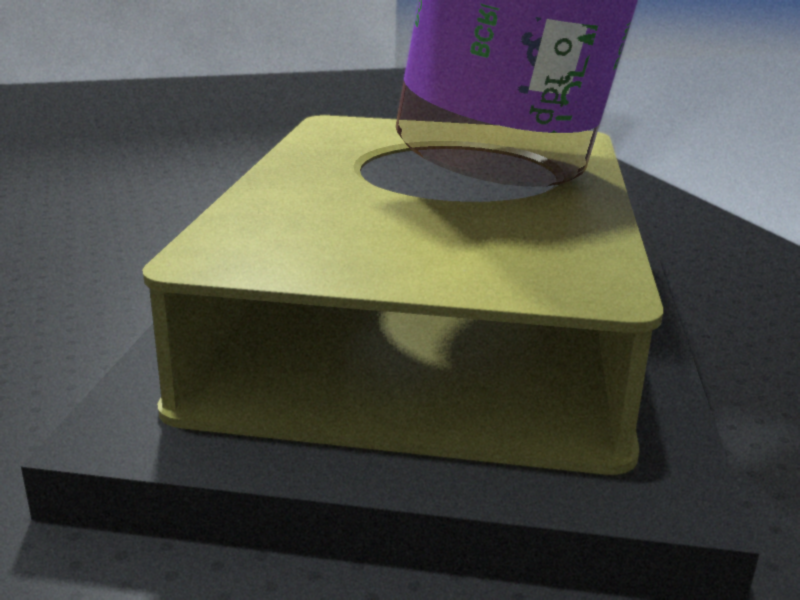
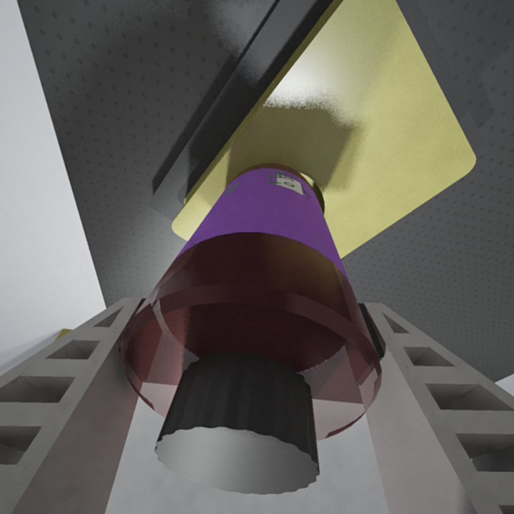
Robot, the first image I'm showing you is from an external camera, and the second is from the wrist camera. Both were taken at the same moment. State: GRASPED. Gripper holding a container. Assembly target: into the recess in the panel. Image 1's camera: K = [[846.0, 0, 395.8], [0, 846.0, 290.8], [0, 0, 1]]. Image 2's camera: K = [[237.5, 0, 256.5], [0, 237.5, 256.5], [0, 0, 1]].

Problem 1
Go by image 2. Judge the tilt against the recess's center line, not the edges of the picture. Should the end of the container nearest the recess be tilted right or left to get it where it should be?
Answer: left
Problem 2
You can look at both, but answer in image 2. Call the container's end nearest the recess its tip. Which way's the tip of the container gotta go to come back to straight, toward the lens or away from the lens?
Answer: Toward
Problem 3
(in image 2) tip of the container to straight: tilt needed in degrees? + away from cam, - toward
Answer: -9.3°
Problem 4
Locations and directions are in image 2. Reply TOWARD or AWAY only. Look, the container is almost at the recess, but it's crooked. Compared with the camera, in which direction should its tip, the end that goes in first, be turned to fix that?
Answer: TOWARD
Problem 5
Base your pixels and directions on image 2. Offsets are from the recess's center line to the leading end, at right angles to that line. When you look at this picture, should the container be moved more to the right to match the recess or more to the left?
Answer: right
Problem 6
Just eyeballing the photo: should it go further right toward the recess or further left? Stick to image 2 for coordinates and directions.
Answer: It should go further right.
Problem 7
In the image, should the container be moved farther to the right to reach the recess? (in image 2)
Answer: Yes
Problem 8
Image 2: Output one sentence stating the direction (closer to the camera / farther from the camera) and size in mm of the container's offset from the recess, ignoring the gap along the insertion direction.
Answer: The container is 6.5 mm closer to the camera.
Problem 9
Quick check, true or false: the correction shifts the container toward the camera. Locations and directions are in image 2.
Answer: False
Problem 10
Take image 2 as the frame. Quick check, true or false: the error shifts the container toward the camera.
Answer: True
